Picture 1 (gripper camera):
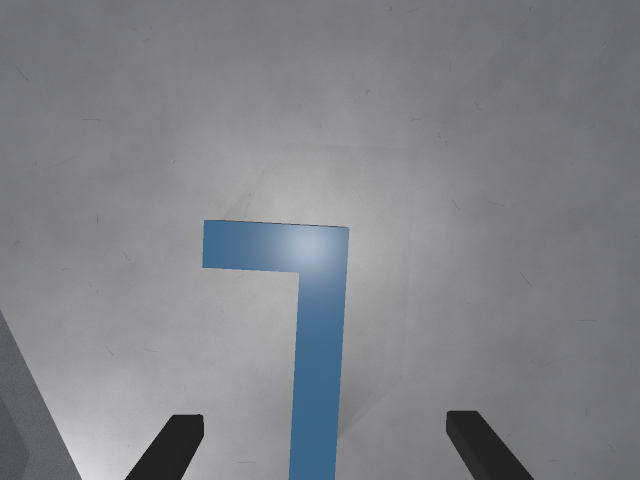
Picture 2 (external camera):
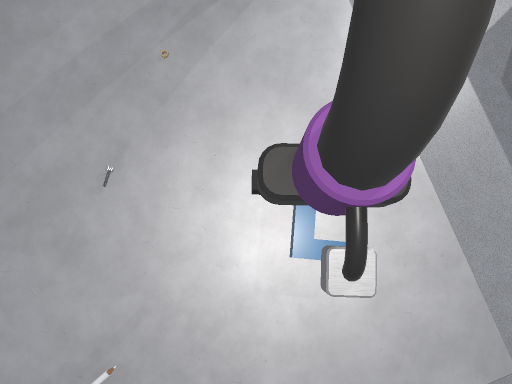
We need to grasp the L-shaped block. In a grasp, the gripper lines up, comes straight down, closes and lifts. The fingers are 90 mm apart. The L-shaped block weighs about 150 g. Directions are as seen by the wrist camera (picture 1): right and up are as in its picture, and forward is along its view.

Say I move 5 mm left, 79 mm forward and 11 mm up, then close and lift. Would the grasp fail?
No

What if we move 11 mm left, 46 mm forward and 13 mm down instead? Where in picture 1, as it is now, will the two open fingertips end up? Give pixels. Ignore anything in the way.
[211, 404] and [391, 402]

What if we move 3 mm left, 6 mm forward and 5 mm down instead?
[201, 430] and [431, 427]

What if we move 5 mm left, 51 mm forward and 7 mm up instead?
[226, 362] and [402, 359]

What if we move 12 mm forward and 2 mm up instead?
[213, 404] and [435, 401]
